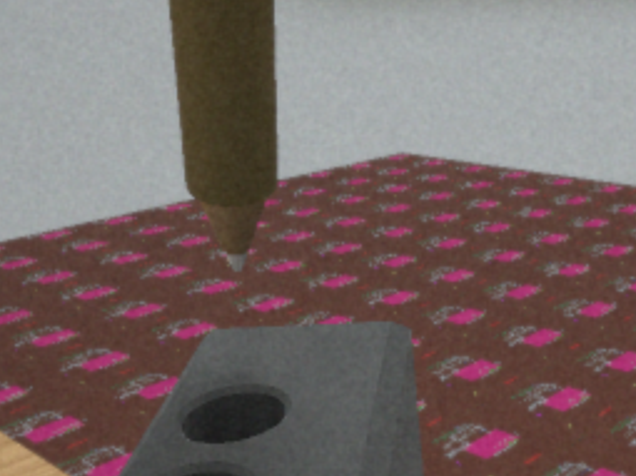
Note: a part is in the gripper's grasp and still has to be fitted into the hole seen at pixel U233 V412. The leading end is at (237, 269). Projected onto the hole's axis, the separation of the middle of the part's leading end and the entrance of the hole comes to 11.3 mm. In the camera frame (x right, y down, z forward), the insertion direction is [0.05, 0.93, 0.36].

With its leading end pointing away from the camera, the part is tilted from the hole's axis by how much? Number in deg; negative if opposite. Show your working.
If it were straight, the part would be seen about 70° from end-on
It's seen about 52° from end-on
Its tail end leans 70 - 52 = 18° toward the camera, so its leading end points away from the camera
So: 18

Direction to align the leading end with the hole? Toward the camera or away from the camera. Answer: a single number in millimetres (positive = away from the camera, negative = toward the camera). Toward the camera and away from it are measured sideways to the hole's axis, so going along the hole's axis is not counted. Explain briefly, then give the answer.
Leading end at (237, 269), hole at (233, 412)
Gap along the axis ≈ 11.3 mm
Pushed straight in, it lands at (250, 352)
Its miss has a component of 55.5 px away from the camera
Scale that way ≈ 3.84 px/mm
Offset = 55.5 / 3.84 = 14.5 mm
So: -14.5

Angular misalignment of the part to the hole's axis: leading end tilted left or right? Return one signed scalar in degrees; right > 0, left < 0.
-4

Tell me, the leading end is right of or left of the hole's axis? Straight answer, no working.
Right
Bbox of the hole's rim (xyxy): [181, 387, 285, 439]
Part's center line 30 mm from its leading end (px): (224, 37)
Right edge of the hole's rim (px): (284, 402)
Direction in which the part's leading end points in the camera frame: [-0.11, 0.80, 0.59]
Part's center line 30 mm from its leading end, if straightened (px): (198, 16)
